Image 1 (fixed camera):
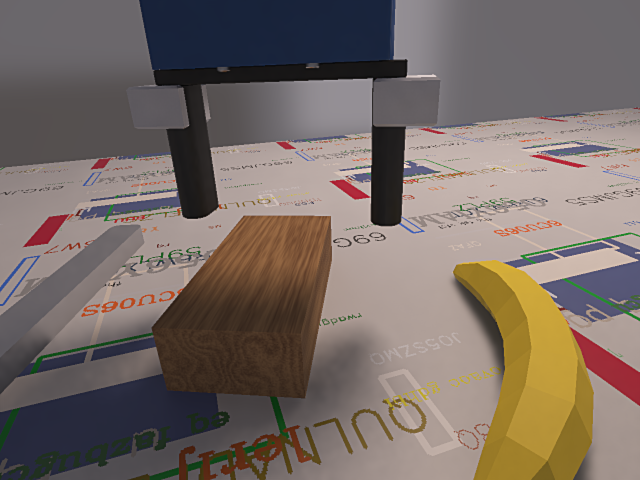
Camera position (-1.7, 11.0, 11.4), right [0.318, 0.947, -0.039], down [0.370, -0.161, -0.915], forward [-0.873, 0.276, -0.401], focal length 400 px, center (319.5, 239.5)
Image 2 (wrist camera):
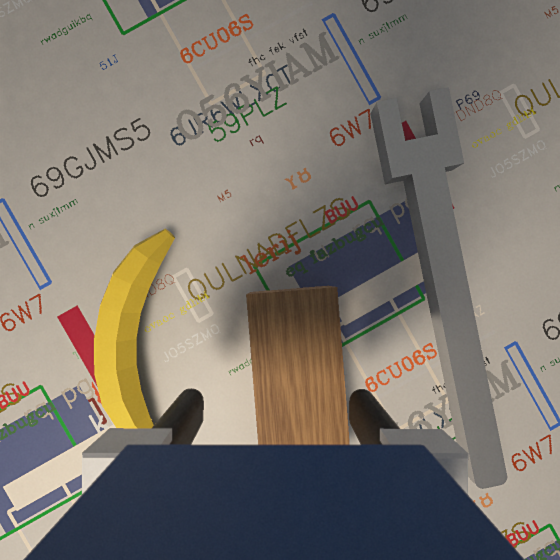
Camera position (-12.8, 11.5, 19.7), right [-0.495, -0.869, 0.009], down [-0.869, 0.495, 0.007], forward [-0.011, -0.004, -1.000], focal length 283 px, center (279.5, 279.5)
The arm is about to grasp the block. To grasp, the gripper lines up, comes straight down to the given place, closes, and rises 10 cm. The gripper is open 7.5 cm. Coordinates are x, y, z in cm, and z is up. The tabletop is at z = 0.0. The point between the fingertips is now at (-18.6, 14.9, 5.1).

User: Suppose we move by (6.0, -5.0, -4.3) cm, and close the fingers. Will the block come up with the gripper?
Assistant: No

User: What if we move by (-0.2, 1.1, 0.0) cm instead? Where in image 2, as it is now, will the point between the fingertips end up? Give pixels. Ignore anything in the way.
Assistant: (259, 423)

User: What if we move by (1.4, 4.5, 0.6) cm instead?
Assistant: (184, 434)

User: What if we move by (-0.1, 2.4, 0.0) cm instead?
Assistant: (237, 433)

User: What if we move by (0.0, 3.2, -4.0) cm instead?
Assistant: (234, 405)

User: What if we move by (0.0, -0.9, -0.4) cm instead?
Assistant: (291, 396)

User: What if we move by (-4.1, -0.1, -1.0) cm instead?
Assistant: (314, 463)
